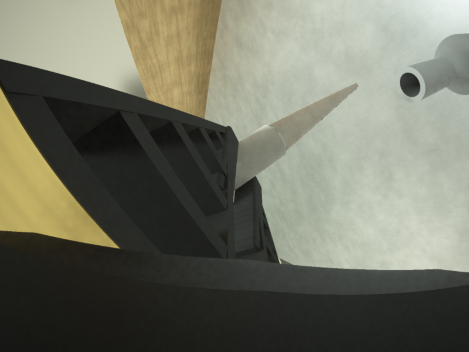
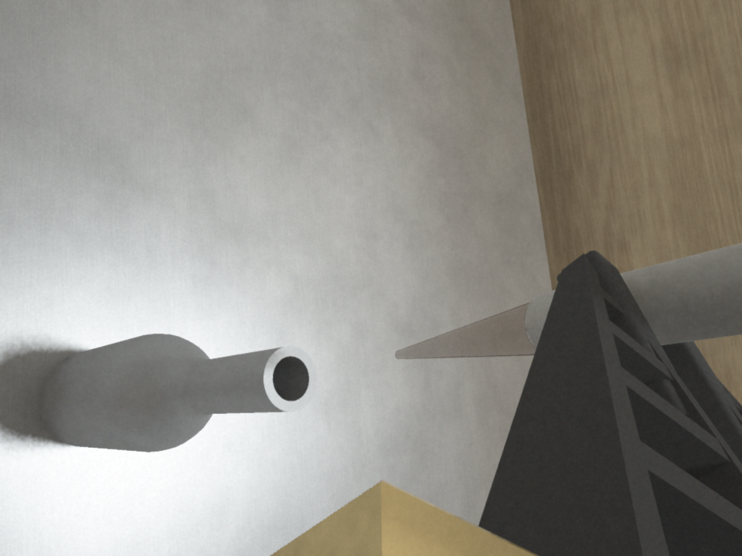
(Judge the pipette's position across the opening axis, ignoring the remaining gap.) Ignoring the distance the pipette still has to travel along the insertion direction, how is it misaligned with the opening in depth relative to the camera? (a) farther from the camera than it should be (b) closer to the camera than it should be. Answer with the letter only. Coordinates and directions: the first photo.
a
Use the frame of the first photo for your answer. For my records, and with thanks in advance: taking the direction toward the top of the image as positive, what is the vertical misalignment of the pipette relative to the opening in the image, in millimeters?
+7.5 mm
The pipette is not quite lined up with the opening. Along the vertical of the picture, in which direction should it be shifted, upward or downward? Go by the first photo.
Downward
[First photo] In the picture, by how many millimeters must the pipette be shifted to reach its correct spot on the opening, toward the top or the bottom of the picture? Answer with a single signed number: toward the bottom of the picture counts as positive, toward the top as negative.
+7.5 mm
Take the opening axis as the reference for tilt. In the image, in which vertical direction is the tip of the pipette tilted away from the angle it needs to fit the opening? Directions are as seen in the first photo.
Up
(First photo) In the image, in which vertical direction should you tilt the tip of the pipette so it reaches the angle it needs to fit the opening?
Down
